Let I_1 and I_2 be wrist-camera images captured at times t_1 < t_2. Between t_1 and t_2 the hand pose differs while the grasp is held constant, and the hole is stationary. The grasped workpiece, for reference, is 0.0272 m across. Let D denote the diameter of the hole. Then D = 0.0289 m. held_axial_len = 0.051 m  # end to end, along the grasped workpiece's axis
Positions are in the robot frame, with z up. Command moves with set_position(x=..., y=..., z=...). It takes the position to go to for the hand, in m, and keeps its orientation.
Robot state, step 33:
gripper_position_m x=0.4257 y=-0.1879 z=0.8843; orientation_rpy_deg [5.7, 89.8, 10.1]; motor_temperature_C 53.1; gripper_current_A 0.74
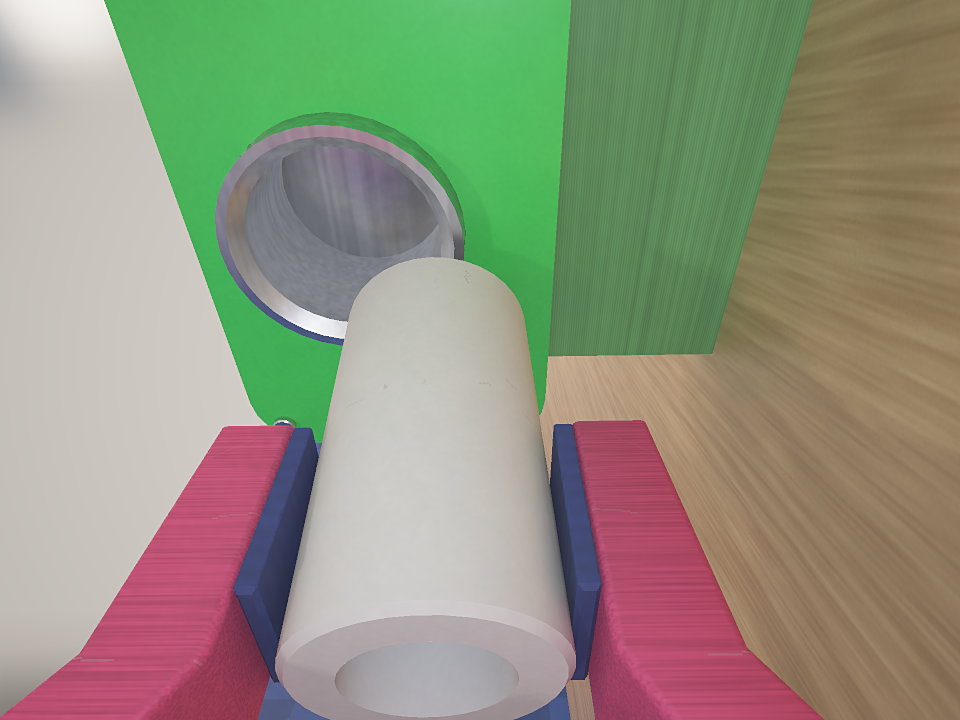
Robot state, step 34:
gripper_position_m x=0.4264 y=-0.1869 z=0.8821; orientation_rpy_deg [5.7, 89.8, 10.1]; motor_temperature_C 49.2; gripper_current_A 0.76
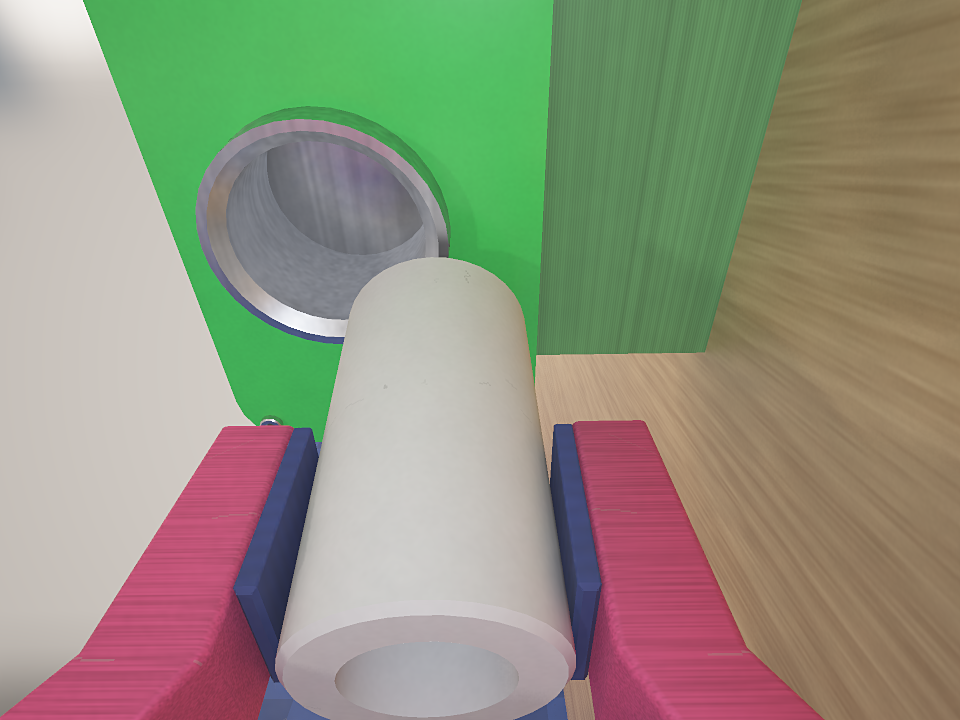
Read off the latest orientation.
[5.7, 89.8, 10.1]
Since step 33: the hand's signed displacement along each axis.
x=0.0007 y=0.0010 z=-0.0022
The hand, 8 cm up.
set_position(x=0.4264, y=-0.1869, z=0.9621)
